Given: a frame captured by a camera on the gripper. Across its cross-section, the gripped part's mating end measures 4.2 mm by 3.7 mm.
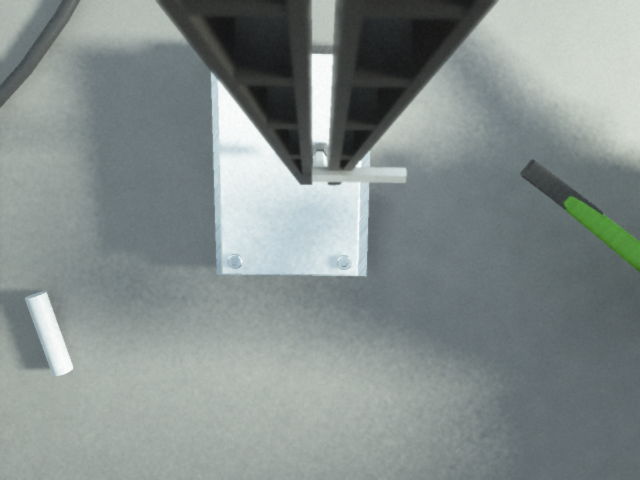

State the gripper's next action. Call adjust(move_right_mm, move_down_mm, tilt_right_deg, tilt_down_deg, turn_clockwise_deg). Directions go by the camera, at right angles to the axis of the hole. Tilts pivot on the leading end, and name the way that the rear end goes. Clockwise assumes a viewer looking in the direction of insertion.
adjust(0.1, 0.0, 0, 0, 0)
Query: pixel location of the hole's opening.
(319, 155)
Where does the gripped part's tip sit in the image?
(319, 156)
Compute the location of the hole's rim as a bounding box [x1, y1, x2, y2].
[313, 149, 326, 161]
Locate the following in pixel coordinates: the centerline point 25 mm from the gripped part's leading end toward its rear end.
(319, 162)
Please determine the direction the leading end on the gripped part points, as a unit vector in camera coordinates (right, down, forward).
[0.00, -0.21, 0.98]
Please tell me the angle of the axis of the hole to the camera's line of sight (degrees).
4
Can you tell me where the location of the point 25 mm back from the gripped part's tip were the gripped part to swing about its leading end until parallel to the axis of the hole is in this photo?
(319, 162)
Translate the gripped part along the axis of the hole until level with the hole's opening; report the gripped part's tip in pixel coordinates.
(319, 155)
